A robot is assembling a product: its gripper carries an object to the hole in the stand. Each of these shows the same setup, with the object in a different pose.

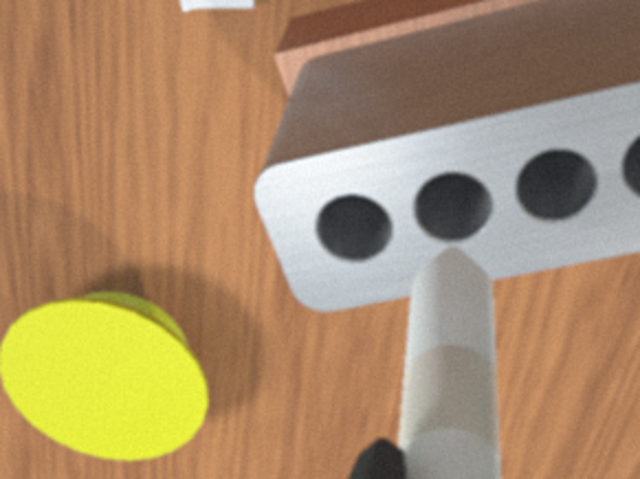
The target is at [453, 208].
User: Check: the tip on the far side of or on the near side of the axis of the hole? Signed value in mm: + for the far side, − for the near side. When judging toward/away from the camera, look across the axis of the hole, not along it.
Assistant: -0.4

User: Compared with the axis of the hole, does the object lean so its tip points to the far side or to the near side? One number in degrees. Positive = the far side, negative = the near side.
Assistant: 0

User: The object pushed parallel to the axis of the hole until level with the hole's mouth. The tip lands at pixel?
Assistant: [453, 206]

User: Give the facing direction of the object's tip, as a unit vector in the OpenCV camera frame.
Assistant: [0.04, -0.62, 0.78]

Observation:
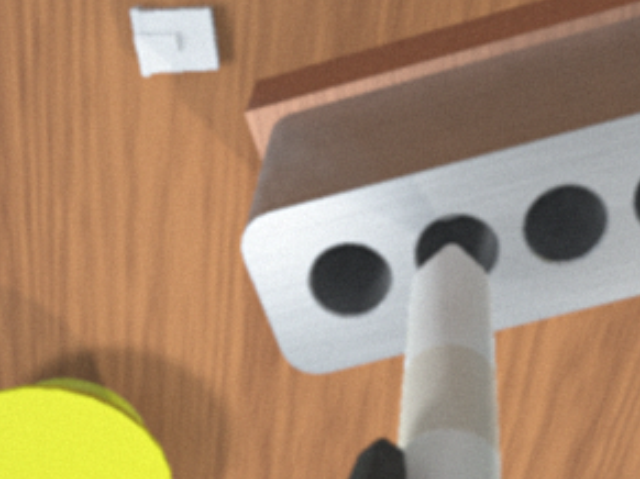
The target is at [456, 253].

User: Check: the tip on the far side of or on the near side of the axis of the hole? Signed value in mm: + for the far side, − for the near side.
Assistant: -1.5

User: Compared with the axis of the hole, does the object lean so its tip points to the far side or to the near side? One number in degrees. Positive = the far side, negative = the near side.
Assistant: -5

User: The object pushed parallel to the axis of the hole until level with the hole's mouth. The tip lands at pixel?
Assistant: [451, 248]

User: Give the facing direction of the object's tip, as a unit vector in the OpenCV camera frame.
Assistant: [0.04, -0.63, 0.78]

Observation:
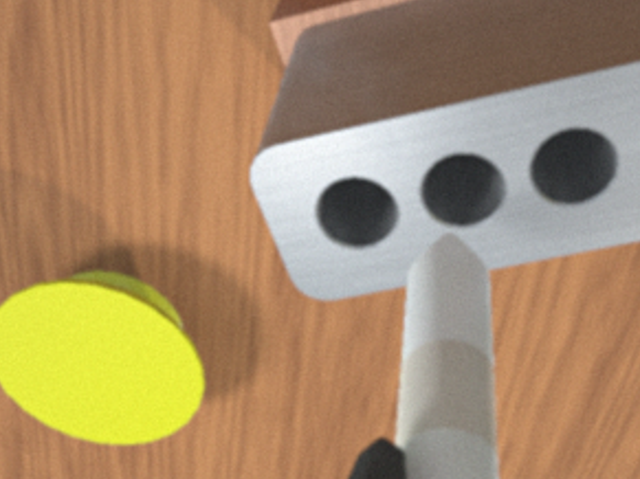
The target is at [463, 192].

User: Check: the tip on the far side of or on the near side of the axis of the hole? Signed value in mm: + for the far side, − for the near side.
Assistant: 5.0

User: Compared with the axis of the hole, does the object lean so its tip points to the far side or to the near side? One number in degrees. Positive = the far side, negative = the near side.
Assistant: 0

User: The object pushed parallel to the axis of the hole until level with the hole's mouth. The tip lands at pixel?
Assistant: [449, 213]

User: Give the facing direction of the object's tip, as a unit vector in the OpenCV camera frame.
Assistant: [0.04, -0.66, 0.75]

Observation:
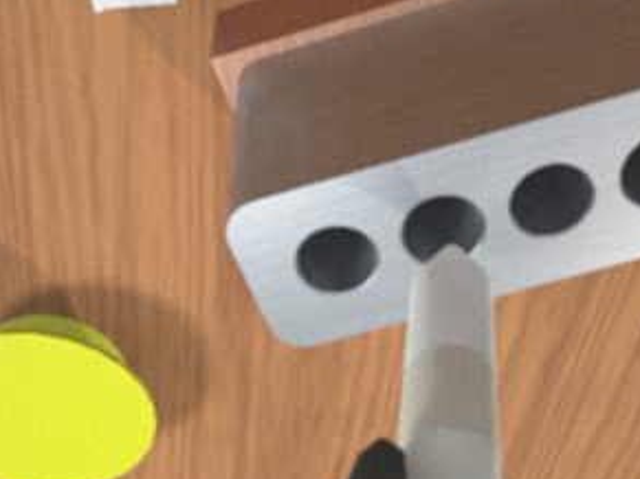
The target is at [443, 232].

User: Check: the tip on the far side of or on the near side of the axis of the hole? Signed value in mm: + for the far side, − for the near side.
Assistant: 2.0

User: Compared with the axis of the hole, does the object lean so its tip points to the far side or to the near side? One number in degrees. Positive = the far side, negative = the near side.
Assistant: 6

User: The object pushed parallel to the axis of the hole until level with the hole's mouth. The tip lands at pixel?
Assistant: [448, 239]

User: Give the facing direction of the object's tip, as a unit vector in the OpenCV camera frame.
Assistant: [0.04, -0.63, 0.78]

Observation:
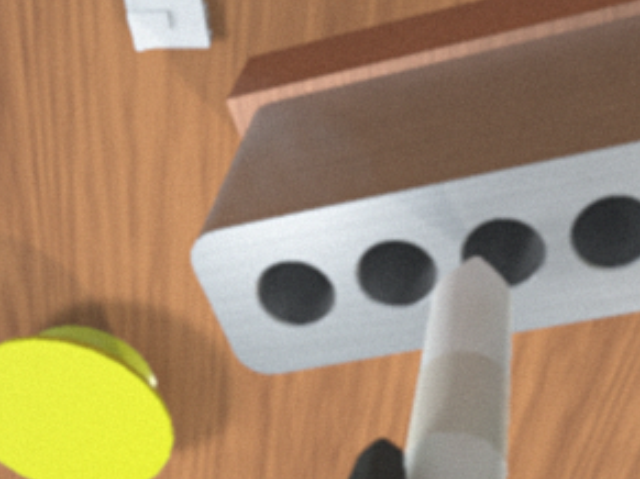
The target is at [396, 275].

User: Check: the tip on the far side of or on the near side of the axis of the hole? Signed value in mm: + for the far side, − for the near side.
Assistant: -6.0

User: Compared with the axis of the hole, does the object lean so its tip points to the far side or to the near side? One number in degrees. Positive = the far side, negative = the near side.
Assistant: 2

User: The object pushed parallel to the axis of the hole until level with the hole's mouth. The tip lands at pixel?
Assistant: [476, 255]

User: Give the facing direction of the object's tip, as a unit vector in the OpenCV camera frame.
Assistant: [0.11, -0.60, 0.79]

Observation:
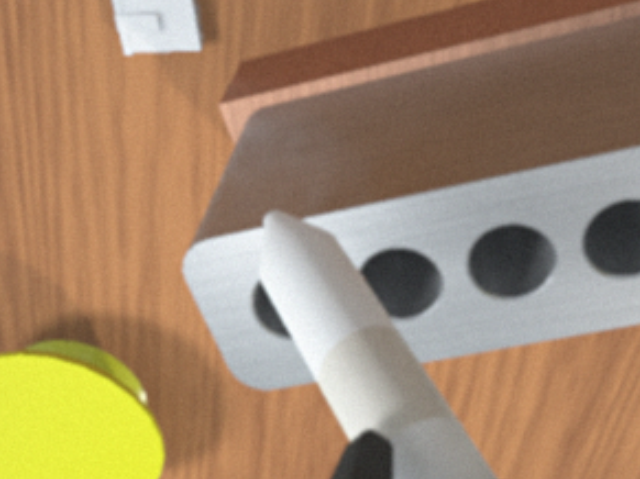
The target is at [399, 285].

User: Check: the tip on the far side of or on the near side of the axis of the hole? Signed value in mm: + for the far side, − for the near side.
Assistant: -10.6

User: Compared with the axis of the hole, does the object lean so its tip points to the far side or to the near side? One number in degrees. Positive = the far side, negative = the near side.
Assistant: -3

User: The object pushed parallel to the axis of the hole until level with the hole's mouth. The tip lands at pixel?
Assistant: [276, 211]

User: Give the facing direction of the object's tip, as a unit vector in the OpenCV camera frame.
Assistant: [-0.44, -0.67, 0.60]

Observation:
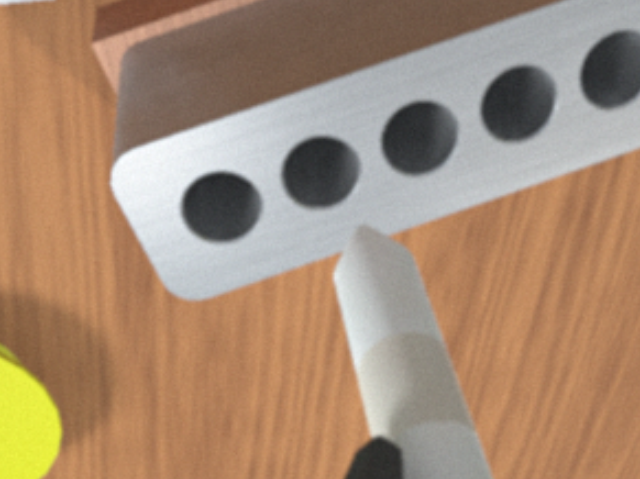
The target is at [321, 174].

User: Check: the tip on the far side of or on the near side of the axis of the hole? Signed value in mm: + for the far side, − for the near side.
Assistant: 2.1

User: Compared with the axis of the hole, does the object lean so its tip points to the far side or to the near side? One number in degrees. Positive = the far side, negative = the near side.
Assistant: -3

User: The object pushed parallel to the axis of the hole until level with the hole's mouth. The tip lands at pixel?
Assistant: [343, 176]

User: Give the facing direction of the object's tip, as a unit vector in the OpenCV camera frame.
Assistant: [-0.20, -0.66, 0.72]

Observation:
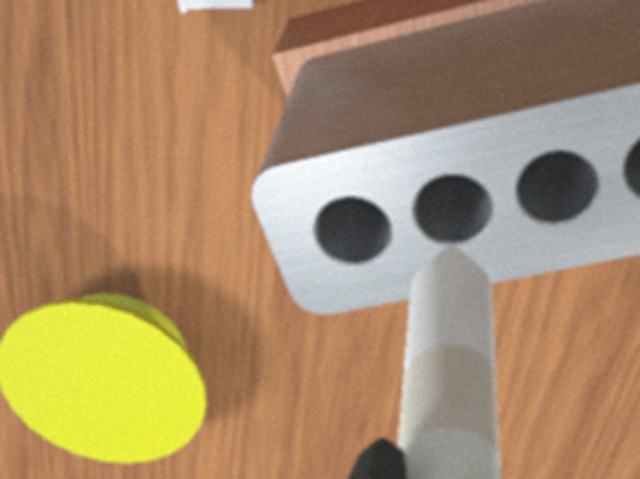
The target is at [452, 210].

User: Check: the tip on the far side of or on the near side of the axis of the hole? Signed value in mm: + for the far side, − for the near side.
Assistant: 0.0

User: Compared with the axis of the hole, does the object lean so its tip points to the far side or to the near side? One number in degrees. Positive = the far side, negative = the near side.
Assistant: 0

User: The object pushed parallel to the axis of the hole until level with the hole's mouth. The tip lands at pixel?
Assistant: [452, 210]

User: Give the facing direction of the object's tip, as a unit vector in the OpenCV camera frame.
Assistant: [0.04, -0.63, 0.78]
